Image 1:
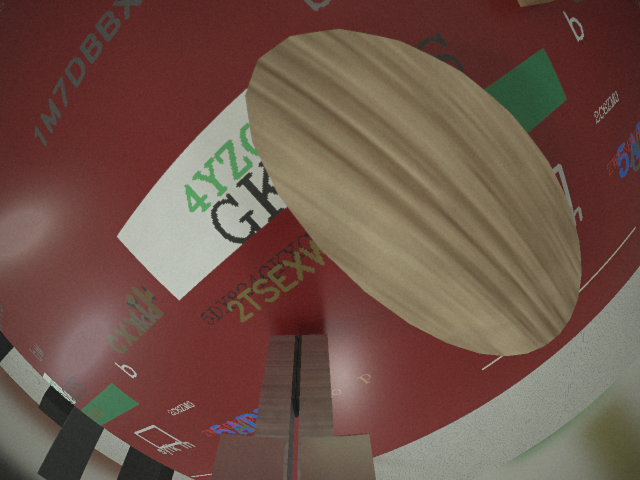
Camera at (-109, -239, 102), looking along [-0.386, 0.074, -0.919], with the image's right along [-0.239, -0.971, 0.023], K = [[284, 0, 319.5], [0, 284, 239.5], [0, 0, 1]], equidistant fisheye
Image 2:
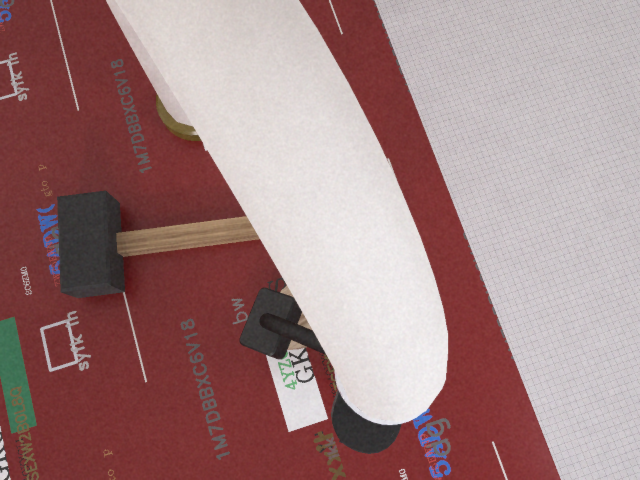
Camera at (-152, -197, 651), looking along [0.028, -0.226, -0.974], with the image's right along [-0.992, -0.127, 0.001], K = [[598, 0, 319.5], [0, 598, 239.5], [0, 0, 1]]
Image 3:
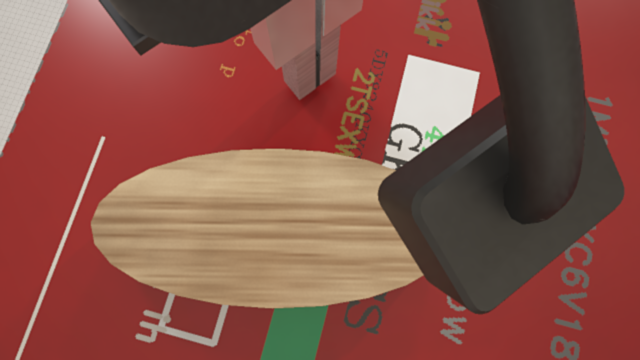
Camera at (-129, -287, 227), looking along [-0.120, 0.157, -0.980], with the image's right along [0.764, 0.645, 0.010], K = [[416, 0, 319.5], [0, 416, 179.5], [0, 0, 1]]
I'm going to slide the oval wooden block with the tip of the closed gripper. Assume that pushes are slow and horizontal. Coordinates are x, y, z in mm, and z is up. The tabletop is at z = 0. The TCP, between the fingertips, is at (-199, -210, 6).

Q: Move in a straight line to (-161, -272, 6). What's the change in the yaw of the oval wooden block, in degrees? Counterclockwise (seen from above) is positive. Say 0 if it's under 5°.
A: 0
